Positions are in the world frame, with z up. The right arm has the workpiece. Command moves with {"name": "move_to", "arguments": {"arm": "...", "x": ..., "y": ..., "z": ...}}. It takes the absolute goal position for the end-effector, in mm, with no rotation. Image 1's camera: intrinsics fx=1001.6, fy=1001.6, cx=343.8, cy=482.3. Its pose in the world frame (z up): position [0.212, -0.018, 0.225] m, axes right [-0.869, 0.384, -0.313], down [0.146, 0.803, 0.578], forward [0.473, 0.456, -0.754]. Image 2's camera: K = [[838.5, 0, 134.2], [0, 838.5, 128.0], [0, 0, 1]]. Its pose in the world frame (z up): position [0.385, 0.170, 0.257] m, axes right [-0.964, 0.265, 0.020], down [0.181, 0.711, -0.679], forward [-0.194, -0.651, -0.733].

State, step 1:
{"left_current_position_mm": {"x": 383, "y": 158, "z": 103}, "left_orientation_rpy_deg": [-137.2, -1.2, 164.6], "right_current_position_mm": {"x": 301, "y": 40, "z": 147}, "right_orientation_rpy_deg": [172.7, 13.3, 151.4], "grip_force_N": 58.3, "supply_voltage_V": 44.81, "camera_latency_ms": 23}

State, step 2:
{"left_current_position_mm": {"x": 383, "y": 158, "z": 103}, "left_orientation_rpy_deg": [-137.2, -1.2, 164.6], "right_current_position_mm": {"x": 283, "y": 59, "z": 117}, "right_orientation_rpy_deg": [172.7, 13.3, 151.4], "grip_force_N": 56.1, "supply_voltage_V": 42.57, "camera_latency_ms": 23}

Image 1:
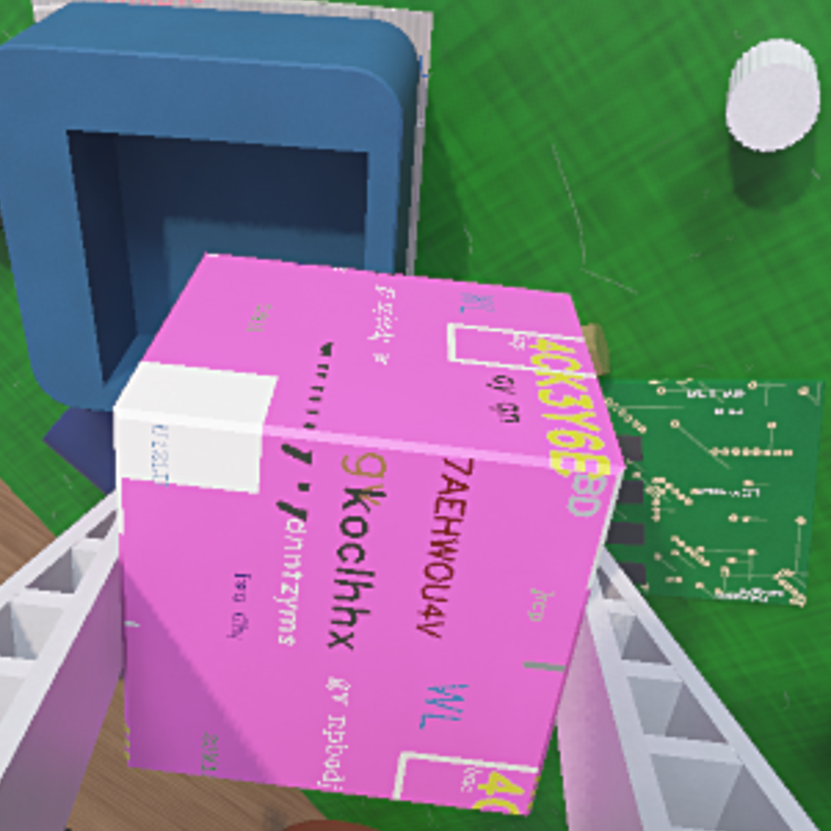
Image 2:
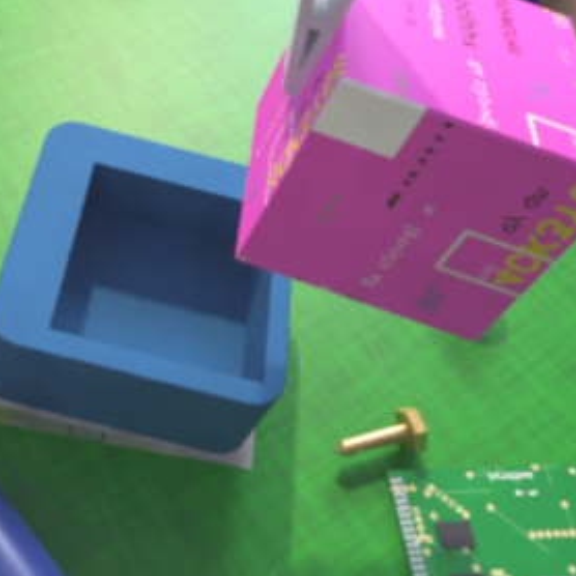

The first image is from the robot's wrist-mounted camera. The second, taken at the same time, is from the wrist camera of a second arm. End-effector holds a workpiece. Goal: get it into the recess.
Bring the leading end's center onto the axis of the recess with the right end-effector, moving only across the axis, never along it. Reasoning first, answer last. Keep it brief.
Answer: Now at {"x": 283, "y": 59, "z": 117}
Move by {"x": 33, "y": -18, "z": 7}
x: 283 + 33 = 316
y: 59 - 18 = 41
z: 117 + 7 = 124
Answer: {"name": "move_to", "arguments": {"arm": "right", "x": 316, "y": 41, "z": 124}}
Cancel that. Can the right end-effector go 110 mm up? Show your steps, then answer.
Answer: Now at {"x": 283, "y": 59, "z": 117}
Move by {"x": 0, "y": 0, "z": 110}
x: 283 + 0 = 283
y: 59 + 0 = 59
z: 117 + 110 = 227
Answer: {"name": "move_to", "arguments": {"arm": "right", "x": 283, "y": 59, "z": 227}}
